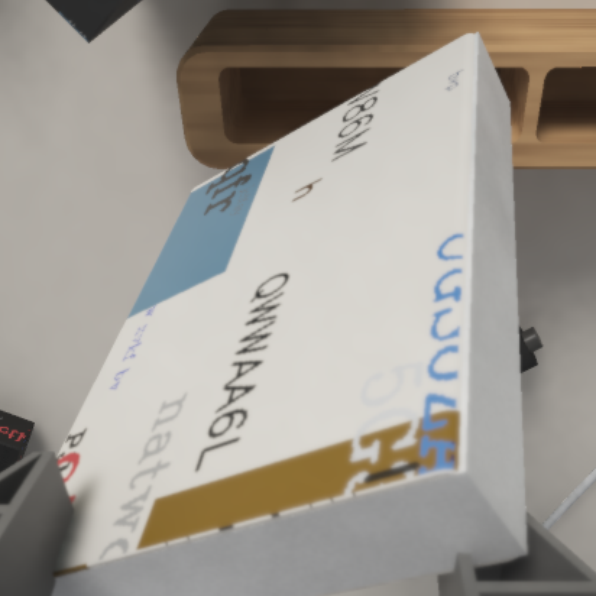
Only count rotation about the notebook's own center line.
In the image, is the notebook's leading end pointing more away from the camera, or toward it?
Away

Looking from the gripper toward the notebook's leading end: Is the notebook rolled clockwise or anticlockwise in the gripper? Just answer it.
Anticlockwise

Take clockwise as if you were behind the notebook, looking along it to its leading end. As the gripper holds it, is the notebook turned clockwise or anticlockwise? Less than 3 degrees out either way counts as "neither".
Anticlockwise

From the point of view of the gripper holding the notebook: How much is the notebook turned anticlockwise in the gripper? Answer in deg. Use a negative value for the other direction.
31.7

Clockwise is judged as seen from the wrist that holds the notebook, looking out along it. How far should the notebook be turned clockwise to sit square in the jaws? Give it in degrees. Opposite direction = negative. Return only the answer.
31.7
